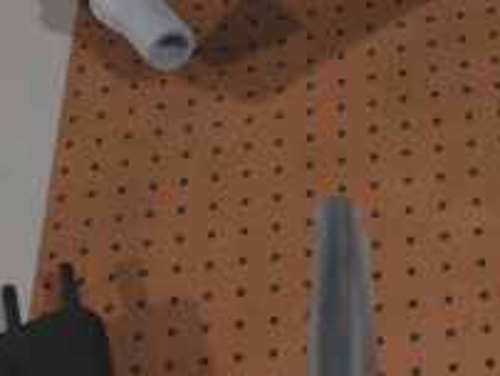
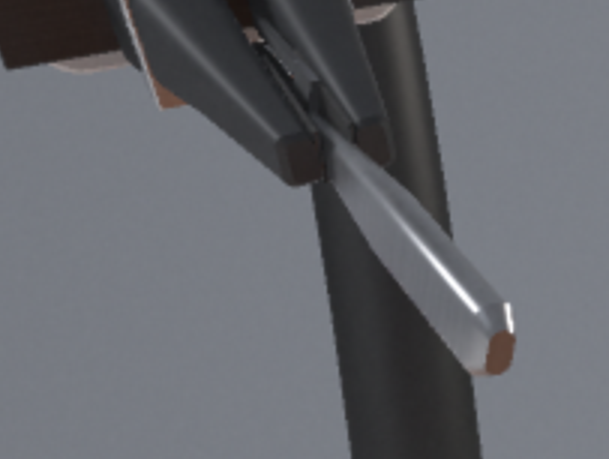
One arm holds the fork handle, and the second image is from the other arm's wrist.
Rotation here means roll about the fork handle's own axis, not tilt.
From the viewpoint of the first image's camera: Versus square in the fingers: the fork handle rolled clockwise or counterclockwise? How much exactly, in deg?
17.8° counterclockwise
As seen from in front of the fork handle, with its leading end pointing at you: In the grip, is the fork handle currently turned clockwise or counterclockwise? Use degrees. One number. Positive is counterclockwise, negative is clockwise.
-17.8
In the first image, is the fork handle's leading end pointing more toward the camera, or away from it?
away
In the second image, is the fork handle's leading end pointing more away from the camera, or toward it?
toward
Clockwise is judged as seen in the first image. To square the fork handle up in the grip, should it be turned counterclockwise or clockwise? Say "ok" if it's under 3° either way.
clockwise
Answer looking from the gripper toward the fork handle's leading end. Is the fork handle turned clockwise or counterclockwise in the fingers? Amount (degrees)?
17.8° counterclockwise
